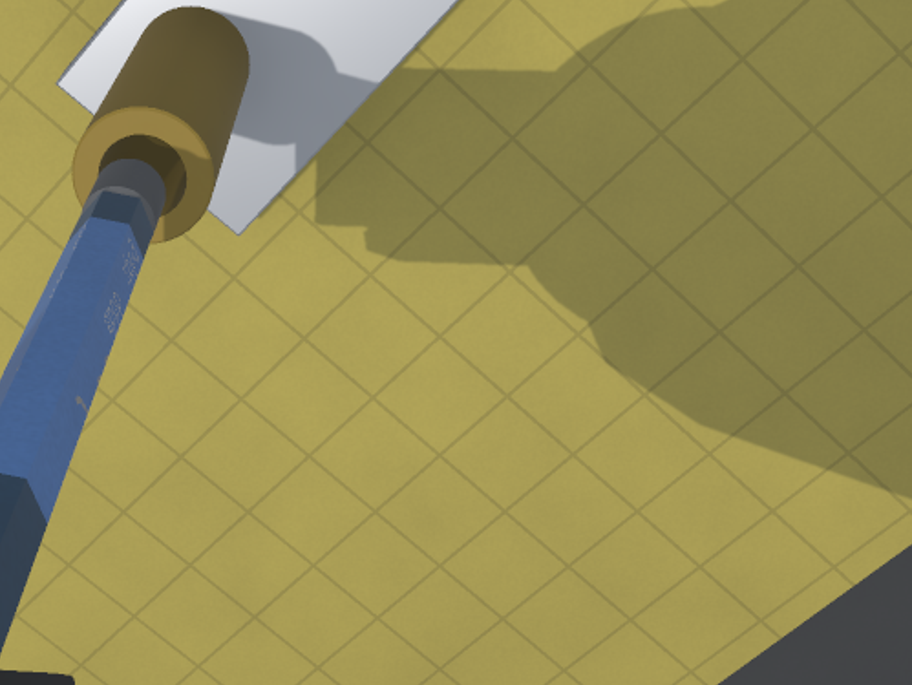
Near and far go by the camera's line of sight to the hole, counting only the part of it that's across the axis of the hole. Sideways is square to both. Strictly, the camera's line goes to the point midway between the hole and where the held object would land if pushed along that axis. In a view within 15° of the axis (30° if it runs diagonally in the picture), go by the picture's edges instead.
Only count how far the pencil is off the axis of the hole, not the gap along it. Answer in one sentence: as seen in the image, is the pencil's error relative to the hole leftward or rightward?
Its error is leftward.

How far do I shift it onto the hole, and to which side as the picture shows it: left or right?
0.7 mm to the right

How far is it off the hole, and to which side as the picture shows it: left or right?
0.7 mm to the left

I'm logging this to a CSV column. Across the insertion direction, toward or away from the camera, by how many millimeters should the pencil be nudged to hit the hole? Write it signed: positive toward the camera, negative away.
-0.7
